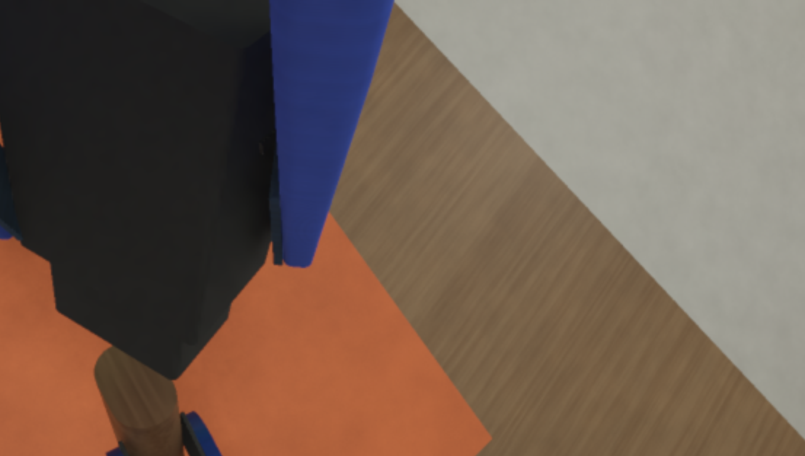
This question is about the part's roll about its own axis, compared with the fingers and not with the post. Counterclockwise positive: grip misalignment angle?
-23°

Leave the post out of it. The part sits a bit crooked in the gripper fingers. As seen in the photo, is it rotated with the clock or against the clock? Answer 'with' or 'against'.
with

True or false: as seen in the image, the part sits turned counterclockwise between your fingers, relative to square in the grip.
False

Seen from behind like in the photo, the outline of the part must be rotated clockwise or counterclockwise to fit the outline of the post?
clockwise

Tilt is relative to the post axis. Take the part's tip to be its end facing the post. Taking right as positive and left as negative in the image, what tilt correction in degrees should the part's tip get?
8°

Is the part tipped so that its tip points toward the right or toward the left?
Its tip points toward the left.

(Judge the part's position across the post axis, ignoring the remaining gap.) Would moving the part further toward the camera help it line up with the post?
Yes

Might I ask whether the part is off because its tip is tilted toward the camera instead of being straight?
Yes

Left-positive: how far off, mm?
-5.4 mm

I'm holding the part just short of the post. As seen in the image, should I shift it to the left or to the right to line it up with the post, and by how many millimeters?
To the left, 5.4 mm
